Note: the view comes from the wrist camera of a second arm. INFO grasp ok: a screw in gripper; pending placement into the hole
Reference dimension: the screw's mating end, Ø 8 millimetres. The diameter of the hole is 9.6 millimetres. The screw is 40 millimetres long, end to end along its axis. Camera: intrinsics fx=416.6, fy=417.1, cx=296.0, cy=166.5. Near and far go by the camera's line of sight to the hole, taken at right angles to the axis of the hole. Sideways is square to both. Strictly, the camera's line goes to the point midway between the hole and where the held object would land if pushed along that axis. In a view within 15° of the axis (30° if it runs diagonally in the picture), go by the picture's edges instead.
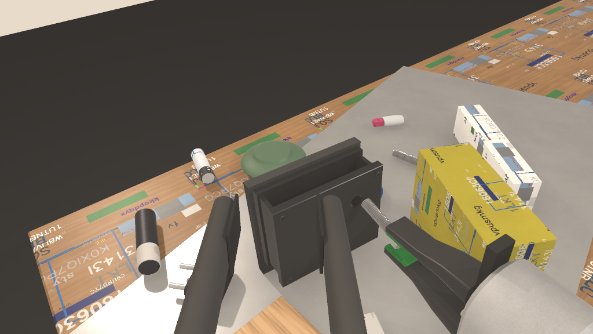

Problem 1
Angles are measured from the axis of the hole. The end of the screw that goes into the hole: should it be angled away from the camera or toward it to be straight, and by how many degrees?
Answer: Away from the camera, 10°

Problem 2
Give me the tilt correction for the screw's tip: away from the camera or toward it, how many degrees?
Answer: Away from the camera, 10°

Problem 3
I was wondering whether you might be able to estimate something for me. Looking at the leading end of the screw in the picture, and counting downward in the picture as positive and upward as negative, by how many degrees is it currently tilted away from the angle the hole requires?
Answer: -6°

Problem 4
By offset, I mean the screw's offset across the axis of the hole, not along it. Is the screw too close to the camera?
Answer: No.

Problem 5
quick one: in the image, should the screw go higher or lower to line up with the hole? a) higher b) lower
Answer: b
